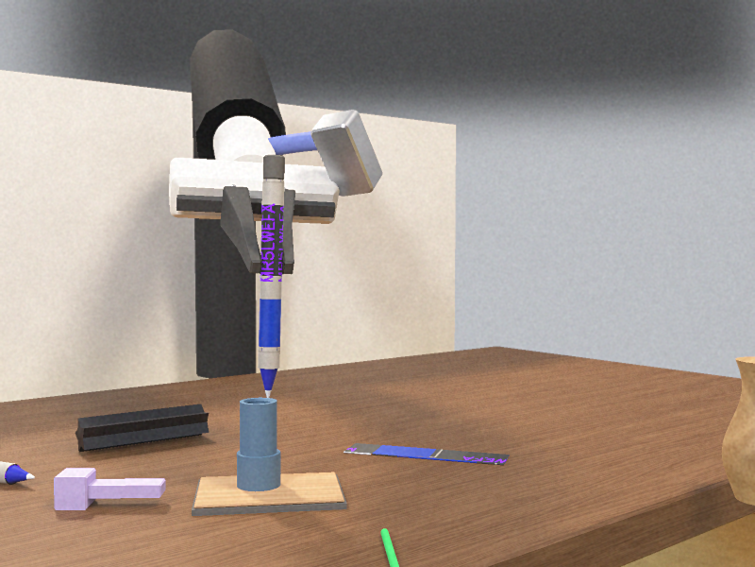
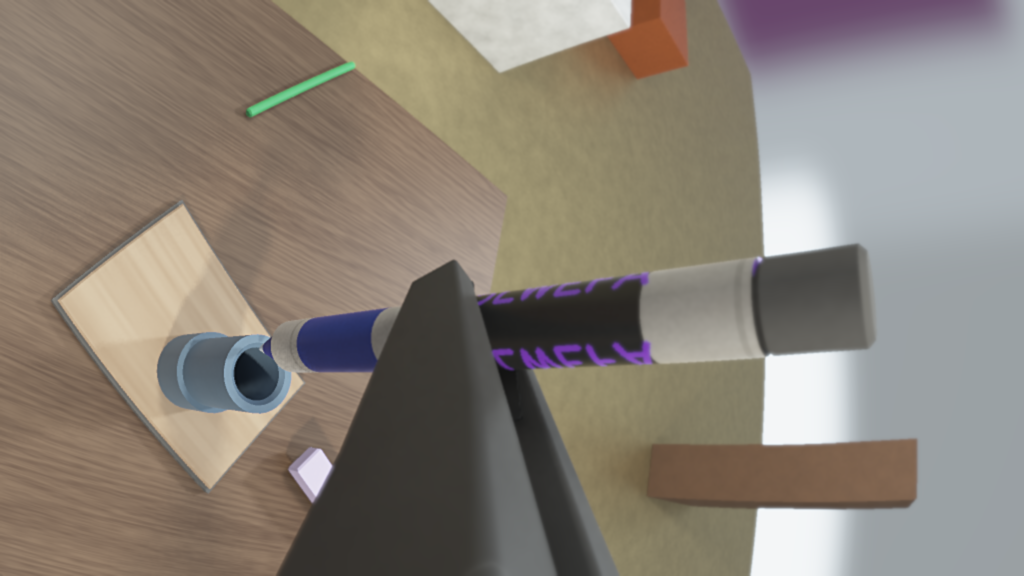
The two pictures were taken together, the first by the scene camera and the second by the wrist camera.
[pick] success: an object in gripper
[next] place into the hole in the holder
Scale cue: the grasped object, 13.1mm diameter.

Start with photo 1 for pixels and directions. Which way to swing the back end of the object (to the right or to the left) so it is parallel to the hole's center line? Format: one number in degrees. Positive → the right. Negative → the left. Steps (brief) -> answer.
Leading end at (268, 397)
50 mm back along its center line: (270, 314)
If it were straight, that would be at (267, 314)
The difference has a component of 2.6 px to the right
At about 1.67 px/mm, that's 2.6 / 1.67 = 1.6 mm
Its back end leans asin(1.6 / 50) = 2° that way, so its leading end points to the left
Answer: -2
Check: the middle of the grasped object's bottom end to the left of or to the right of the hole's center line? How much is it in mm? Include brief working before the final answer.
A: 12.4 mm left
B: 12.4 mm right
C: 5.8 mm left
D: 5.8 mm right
Leading end at (268, 397), hole at (258, 401)
Gap along the axis ≈ 2.7 mm
Pushed straight in, it lands at (268, 402)
Its miss has a component of 9.7 px to the right
Scale that way ≈ 1.67 px/mm
Offset = 9.7 / 1.67 = 5.8 mm
Answer: D
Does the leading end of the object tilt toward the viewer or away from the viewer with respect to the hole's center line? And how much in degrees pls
2° toward
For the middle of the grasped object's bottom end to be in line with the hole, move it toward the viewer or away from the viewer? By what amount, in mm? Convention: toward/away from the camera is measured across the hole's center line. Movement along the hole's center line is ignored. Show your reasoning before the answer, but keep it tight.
Photo 1: leading end at (268, 397), hole at (258, 401)
Photo 2: leading end at (261, 348), hole at (258, 374)
Let g be the gap along the axis, d the offset away from photo 1's camera, and s the offset to the right in photo 1
s ≈ 5.8 mm
In photo 1 it looks 1.9 mm out along the axis: 0.98 g + 0.19 d = 1.9
In photo 2 it looks 0.6 mm out along the axis: 0.49 g - 0.65 d - 0.59 s = 0.6
Solving: g = 2.7 mm, d = -4.1 mm
Answer: 4.1 mm away
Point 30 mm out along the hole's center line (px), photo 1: (258, 351)
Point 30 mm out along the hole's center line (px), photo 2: (318, 375)
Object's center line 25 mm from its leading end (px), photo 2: (306, 345)
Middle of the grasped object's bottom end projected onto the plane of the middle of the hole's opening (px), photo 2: (256, 348)
